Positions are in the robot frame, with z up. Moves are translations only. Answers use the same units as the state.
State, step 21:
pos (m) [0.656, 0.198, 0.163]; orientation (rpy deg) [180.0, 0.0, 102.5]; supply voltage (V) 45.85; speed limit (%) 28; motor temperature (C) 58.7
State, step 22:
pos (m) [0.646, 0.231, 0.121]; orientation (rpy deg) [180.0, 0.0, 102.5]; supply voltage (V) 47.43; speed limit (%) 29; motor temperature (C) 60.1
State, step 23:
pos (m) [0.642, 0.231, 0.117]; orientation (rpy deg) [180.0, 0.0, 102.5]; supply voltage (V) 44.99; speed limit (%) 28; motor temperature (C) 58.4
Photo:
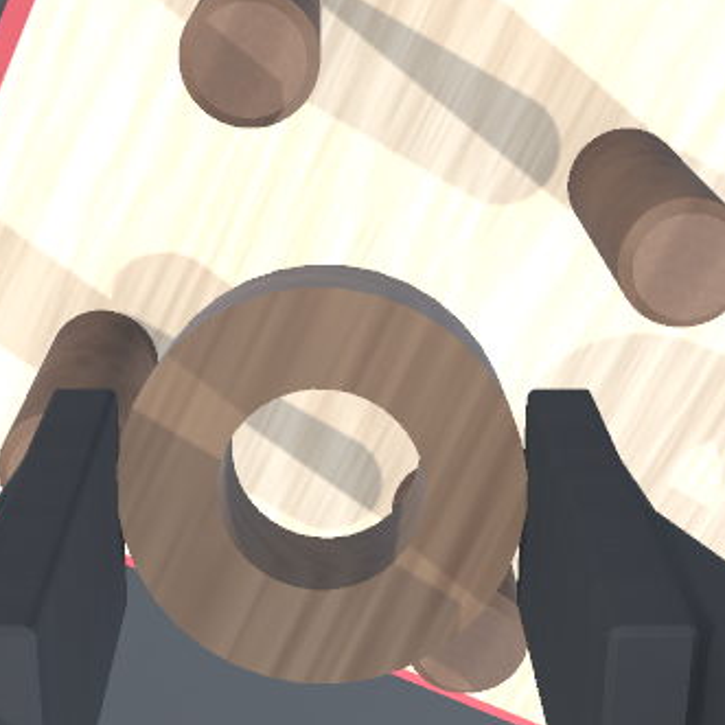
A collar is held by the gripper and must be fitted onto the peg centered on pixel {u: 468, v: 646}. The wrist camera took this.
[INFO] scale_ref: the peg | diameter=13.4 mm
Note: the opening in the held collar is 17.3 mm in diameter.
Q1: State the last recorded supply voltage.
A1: 44.99 V

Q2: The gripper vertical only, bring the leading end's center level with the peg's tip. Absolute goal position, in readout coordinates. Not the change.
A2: [0.642, 0.231, 0.103]

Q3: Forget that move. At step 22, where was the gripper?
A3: [0.646, 0.231, 0.121]

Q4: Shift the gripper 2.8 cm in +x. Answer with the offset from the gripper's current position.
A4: [0.028, 0.000, 0.000]
